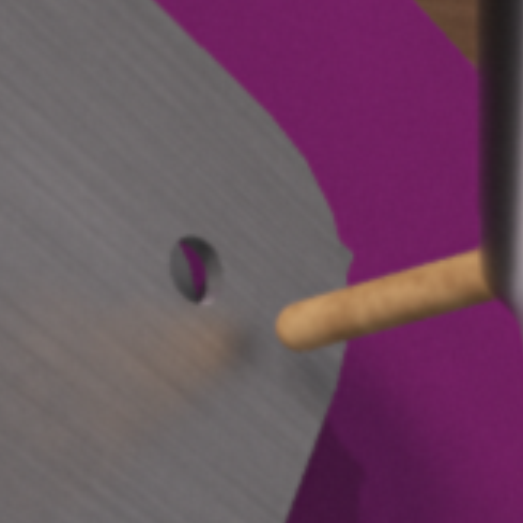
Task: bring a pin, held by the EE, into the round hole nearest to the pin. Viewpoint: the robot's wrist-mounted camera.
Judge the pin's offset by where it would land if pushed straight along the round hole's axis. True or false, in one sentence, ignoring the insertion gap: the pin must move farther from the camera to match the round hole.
False, it must not move farther from the camera.

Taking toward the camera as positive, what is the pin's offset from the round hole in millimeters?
-5.4 mm

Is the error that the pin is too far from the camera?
Yes

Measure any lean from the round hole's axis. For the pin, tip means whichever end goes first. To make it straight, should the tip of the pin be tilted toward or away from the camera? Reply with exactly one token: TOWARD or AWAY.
AWAY

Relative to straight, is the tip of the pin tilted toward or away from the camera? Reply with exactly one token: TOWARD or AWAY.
TOWARD

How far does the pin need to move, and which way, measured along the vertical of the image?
7.3 mm toward the top

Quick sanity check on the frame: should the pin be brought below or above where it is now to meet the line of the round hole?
Above

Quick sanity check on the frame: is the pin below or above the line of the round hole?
Below
